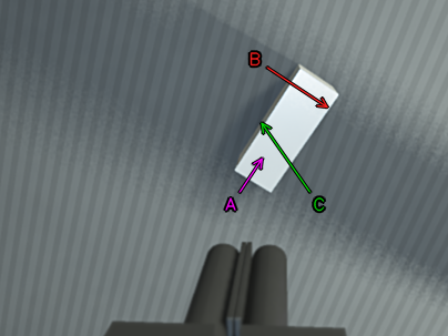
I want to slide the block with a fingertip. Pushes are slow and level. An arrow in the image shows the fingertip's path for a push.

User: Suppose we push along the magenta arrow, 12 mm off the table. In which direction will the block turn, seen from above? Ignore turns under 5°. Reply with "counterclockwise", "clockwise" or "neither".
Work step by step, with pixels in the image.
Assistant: The push goes from (239, 192) to (262, 158).
In the image, it goes mostly up.
The center of mass is at (285, 127).
The push's line passes through the center of mass.
Pushing up, through the center of mass, slides it with almost no turn.
Answer: neither
